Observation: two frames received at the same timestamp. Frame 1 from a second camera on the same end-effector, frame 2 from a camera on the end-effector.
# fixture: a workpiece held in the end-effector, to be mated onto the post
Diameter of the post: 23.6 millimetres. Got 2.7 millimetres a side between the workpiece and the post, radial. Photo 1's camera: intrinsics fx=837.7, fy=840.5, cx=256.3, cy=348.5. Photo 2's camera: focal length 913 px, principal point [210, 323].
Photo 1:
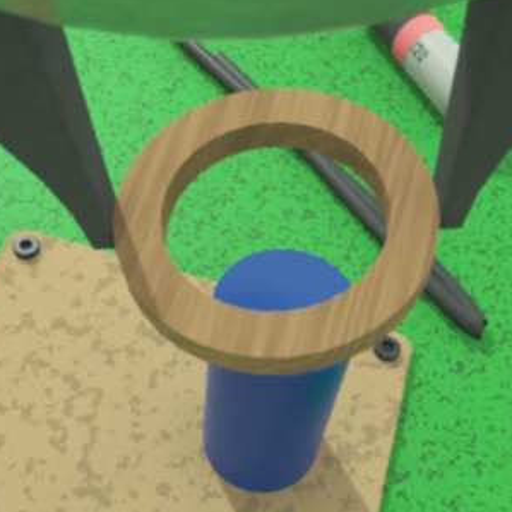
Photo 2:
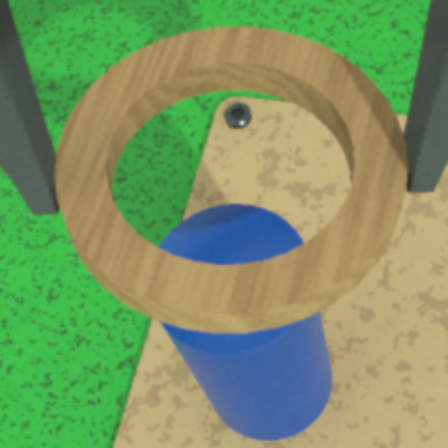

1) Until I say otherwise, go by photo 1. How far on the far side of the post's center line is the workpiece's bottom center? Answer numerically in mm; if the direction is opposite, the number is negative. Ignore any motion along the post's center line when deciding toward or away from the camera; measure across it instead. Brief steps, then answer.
Photo 1: bottom at [276, 233], post at [287, 309]
Photo 2: bottom at [230, 182], post at [228, 276]
Let g be the gap along the axis, d the offset away from photo 1's camera, and s the offset to the right in photo 1
s ≈ -3.5 mm
In photo 1 it looks 9.4 mm out along the axis: 0.57 g + 0.82 d + 0.02 s = 9.4
In photo 2 it looks 10.4 mm out along the axis: 0.45 g - 0.79 d + 0.42 s = 10.4
Solving: g = 21.0 mm, d = -3.1 mm
Final answer: -3.1
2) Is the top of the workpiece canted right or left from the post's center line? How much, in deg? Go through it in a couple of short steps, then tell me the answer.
Bottom at [276, 233]
10 mm back along its center line: [273, 186]
If it were straight, that would be at [284, 181]
The difference has a component of 9.9 px left
At about 8.26 px/mm, that's 9.9 / 8.26 = 1.2 mm
Its top leans asin(1.2 / 10) = 7° that way, so its bottom points right
Final answer: 7° left
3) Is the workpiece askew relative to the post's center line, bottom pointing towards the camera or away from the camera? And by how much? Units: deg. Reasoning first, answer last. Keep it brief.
Bottom at [276, 233]
10 mm back along its center line: [273, 186]
If it were straight, that would be at [284, 181]
The difference has a component of 6.0 px towards the camera
At about 6.21 px/mm, that's 6.0 / 6.21 = 1.0 mm
Its top leans asin(1.0 / 10) = 6° that way, so its bottom points away from the camera
Final answer: 6° away
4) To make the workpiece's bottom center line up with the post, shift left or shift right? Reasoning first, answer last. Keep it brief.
Bottom at [276, 233], post at [287, 309]
Gap along the axis ≈ 21.1 mm
Pushed straight on, it lands at [261, 321]
Its miss has a component of 22.7 px left
Scale that way ≈ 6.5 px/mm
Offset = 22.7 / 6.5 = 3.5 mm
Final answer: Right
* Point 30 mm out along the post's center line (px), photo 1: [314, 175]
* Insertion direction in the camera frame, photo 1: [-0.08, 0.52, 0.85]
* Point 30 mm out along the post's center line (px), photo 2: [183, 163]
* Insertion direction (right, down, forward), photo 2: [0.19, 0.38, 0.91]
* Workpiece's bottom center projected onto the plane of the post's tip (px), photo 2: [255, 258]
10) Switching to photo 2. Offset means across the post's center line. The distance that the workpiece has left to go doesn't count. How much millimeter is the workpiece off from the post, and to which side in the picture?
4.4 mm to the right
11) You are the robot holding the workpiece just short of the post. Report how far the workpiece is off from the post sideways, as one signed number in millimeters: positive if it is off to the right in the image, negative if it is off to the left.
+4.4 mm
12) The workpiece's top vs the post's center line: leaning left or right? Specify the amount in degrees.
9° right
